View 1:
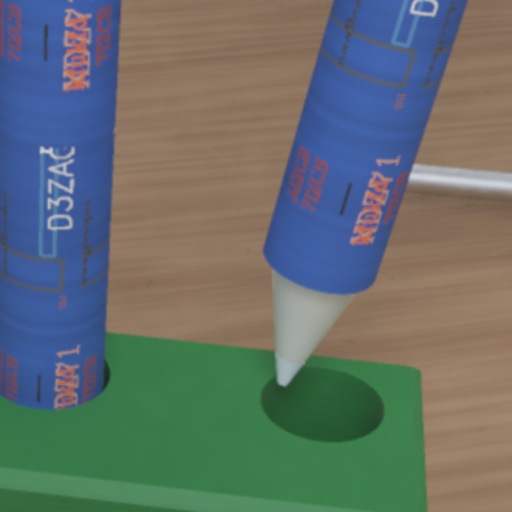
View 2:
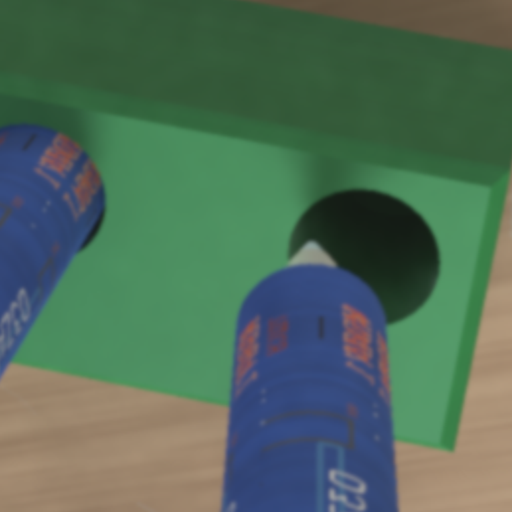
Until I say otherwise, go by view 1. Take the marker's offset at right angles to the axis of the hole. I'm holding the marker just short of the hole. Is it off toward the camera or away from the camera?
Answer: It's off away from the camera.
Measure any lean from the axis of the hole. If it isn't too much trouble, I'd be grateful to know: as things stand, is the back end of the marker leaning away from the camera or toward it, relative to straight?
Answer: Away
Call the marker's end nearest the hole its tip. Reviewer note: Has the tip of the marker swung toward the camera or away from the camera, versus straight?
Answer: The tip has swung 2° toward the camera.
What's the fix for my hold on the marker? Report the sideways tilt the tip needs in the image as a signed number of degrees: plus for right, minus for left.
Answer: 8°
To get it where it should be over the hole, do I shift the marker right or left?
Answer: right
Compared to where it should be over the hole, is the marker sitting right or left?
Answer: left
